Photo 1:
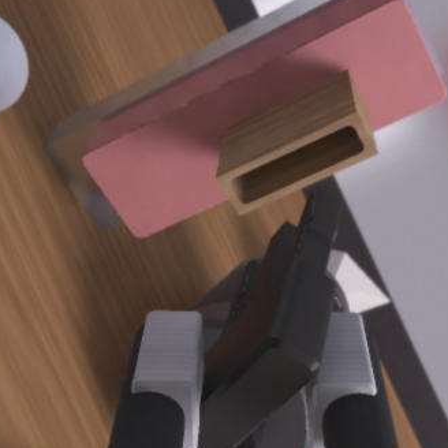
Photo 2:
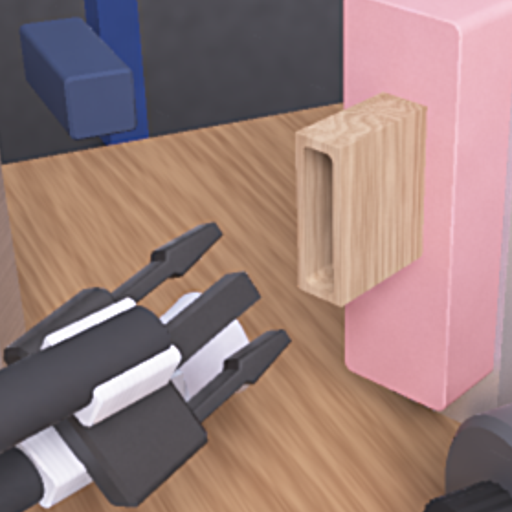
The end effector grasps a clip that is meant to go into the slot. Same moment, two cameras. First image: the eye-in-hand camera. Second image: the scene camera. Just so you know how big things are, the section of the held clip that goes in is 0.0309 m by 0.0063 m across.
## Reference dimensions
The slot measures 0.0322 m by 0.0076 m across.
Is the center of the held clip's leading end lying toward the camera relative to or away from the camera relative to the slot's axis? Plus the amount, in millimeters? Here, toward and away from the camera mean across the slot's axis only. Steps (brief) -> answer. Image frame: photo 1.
Photo 1: leading end at [291, 235], slot at [296, 166]
Photo 2: leading end at [245, 284], slot at [318, 221]
Let g be the gap along the axis, d the offset away from photo 1's camera, and s the offset to the right in photo 1
s ≈ -1.0 mm
In photo 1 it looks 14.2 mm out along the axis: 0.46 g + 0.89 d + 0.01 s = 14.2
In photo 2 it looks 17.8 mm out along the axis: 0.75 g - 0.27 d - 0.6 s = 17.8
Solving: g = 24.2 mm, d = 3.5 mm
Answer: 3.5 mm away
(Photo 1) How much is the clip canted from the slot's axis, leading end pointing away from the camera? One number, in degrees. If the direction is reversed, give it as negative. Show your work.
Leading end at [291, 235]
30 mm back along its center line: [258, 343]
If it were straight, that would be at [292, 333]
The difference has a component of 13.2 px away from the camera
At about 4.65 px/mm, that's 13.2 / 4.65 = 2.8 mm
Its back end leans asin(2.8 / 30) = 5° that way, so its leading end points toward the camera
Answer: -5
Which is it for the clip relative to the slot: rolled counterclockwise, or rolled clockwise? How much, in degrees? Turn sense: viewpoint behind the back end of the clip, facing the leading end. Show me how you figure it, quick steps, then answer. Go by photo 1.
Across its leading end, its midline runs from [278, 227] to [304, 244]
Matched to the slot, that would run from [284, 224] to [298, 247]
So it's rolled about 29° counterclockwise
Answer: 29 deg counterclockwise
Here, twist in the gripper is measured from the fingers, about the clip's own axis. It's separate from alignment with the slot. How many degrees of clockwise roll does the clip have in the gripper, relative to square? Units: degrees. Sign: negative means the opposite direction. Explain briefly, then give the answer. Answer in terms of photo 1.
Across its leading end, its midline runs from [278, 227] to [304, 244]
Square in the fingers, that would run from [276, 233] to [307, 238]
So it's rolled about 31° clockwise
Answer: 31
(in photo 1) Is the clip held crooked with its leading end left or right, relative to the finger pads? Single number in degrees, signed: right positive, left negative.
13
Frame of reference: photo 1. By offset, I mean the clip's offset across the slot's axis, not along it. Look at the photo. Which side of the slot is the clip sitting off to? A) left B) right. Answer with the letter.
A
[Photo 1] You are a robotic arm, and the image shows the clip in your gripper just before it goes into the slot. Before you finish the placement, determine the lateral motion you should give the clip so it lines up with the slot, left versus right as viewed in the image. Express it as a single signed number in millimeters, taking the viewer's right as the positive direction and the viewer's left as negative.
+1.0 mm
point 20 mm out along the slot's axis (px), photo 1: [296, 210]
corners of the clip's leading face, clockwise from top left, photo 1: [316, 184], [343, 201], [269, 282], [245, 267]
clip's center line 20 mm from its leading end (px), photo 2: [170, 347]
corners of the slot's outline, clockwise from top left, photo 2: [303, 144], [332, 155], [333, 295], [305, 283]
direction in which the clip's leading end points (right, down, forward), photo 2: [0.56, -0.57, 0.61]
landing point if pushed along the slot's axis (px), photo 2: [329, 236]
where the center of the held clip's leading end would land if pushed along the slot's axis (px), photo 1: [291, 179]
